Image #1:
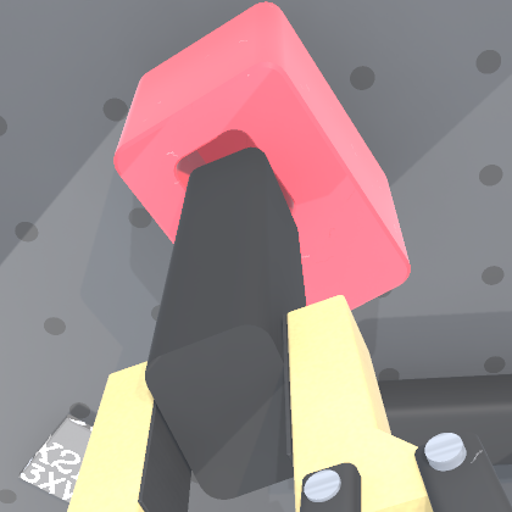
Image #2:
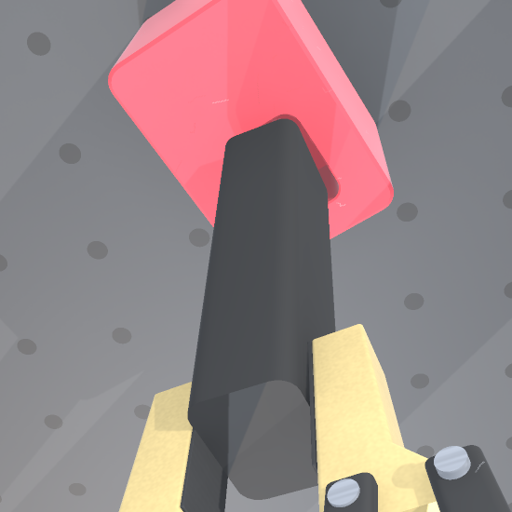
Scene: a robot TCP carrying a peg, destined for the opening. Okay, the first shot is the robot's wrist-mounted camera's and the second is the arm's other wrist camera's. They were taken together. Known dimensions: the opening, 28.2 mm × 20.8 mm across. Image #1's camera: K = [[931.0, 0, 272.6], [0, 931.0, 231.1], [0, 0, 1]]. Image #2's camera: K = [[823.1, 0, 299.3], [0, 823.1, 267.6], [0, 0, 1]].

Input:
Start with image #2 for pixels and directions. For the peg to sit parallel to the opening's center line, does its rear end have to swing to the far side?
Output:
No
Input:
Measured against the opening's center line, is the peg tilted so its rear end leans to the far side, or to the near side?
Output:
Far side
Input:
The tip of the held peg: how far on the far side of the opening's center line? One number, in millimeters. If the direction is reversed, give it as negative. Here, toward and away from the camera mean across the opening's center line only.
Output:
-2.2
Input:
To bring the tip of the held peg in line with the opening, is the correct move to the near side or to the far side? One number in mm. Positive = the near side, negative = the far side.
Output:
-2.2
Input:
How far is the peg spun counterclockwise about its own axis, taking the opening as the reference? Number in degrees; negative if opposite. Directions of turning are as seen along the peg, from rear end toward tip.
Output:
-10
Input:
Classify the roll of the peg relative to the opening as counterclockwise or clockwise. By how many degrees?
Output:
Clockwise, 10 degrees
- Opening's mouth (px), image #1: (235, 189)
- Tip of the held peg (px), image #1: (244, 207)
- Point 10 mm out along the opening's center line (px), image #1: (234, 208)
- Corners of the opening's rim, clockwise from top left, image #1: (169, 166), (239, 124), (300, 211), (231, 250)
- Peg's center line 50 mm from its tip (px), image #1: (240, 293)
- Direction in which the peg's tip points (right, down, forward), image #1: [-0.01, -0.36, 0.93]
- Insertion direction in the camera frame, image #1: [-0.01, -0.49, 0.87]
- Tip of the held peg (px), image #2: (277, 171)
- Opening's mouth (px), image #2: (285, 171)
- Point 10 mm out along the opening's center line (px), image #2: (285, 186)
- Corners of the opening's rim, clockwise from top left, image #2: (224, 149), (290, 109), (344, 193), (281, 229)
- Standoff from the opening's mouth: 5.3 mm
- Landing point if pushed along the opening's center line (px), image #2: (277, 163)
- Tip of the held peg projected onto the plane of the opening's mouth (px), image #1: (244, 197)
